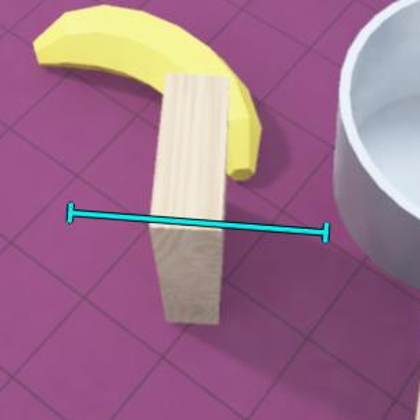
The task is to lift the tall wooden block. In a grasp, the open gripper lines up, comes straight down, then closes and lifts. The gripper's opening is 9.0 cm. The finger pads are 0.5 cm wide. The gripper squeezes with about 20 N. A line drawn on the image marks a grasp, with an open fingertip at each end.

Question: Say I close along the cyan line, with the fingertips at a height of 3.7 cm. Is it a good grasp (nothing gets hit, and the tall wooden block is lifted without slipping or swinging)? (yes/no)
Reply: yes
